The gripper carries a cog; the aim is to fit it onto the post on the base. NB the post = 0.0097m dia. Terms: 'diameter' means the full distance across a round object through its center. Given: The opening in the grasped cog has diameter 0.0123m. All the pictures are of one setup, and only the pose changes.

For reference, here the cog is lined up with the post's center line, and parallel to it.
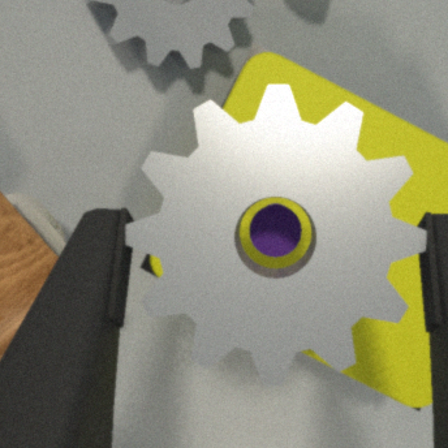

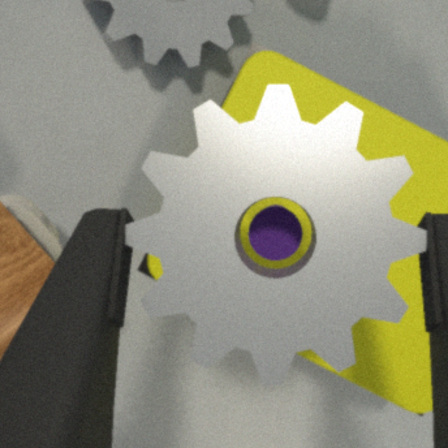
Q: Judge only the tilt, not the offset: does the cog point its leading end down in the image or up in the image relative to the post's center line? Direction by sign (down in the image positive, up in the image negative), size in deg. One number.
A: 0
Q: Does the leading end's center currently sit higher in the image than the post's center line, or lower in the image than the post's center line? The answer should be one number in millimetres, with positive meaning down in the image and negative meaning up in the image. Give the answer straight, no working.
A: 0
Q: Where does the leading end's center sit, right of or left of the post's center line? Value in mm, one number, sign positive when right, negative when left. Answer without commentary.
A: 0

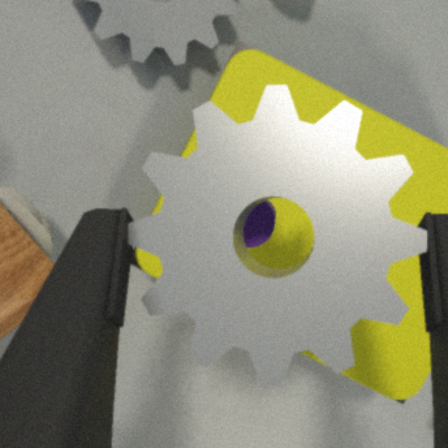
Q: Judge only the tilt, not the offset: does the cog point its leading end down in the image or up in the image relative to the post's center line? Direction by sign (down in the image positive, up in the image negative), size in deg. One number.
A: 1
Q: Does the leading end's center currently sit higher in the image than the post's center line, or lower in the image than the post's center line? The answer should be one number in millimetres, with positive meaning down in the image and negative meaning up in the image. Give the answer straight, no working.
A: 2
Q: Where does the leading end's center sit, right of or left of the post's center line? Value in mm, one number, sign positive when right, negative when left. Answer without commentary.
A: 6
